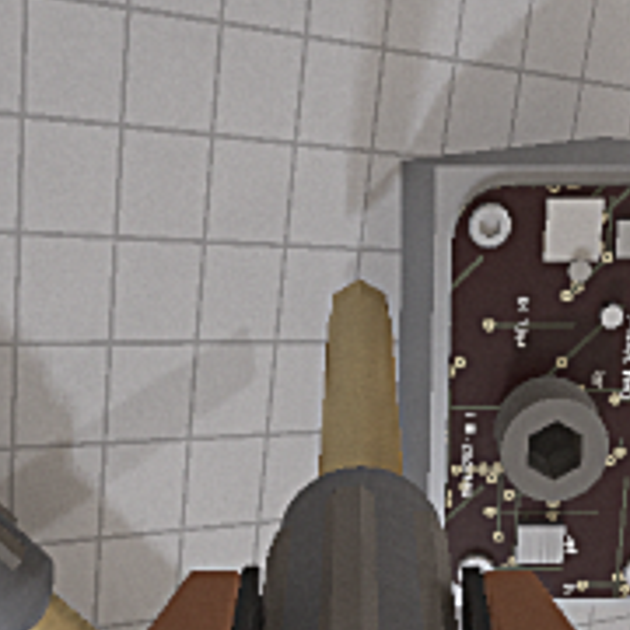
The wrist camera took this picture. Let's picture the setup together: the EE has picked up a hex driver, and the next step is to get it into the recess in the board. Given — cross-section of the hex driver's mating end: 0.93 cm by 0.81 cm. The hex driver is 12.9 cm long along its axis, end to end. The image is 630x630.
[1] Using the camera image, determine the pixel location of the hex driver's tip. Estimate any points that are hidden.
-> [359, 308]
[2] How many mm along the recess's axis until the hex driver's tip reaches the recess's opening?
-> 0.3 mm
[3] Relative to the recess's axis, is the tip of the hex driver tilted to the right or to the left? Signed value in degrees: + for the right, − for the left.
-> 0.4
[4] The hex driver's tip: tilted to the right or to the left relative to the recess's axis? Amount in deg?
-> right, 0.4 deg
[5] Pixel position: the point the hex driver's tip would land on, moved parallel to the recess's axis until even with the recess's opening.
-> [359, 308]
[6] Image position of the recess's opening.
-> [555, 451]
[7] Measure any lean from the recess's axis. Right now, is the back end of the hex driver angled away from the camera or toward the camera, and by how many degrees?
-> Away from the camera, 2.3 degrees
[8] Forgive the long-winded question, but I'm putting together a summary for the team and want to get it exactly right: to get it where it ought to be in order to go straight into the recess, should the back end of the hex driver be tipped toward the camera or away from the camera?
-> Toward
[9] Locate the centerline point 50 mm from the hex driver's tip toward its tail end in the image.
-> [360, 424]
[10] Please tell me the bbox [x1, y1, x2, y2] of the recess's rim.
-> [527, 422, 583, 479]
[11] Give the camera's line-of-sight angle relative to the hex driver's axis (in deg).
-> 15.5 deg
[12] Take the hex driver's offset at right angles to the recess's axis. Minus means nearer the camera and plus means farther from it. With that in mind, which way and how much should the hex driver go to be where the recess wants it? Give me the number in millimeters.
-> +28.9 mm
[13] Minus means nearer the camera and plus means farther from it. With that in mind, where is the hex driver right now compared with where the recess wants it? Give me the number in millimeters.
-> -28.9 mm
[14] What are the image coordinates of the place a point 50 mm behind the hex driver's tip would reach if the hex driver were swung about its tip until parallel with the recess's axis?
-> [359, 408]
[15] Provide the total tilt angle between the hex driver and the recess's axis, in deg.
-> 2.3 deg
